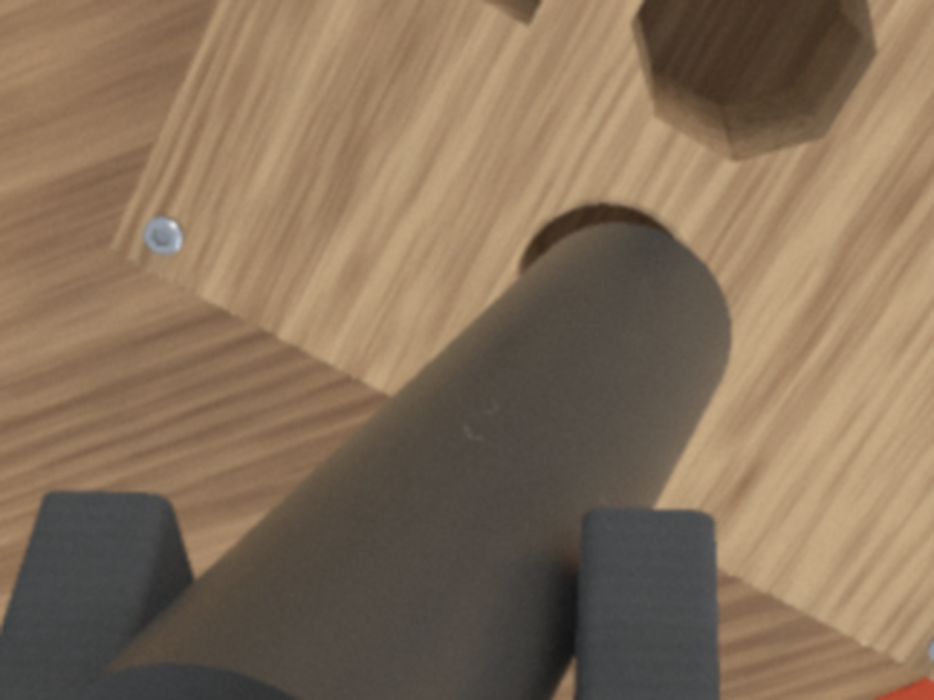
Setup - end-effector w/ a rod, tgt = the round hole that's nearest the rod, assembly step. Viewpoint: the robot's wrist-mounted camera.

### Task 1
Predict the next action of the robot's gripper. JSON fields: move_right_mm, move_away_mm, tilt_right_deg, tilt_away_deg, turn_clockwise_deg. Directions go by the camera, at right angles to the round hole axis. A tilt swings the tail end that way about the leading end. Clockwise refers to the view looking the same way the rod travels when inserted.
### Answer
{"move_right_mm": -2.3, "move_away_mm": 8.8, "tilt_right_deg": 13, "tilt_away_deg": 1, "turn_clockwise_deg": 0}
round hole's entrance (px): (603, 293)
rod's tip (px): (622, 332)
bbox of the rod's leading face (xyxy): [518, 223, 731, 435]
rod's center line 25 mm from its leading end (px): (557, 417)
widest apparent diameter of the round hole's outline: 178 px
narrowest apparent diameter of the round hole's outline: 172 px
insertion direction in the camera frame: [0.05, -0.46, 0.89]
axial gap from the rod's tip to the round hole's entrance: 40.8 mm
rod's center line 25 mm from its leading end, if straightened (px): (621, 426)
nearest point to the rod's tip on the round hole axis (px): (597, 413)
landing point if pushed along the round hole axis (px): (624, 225)
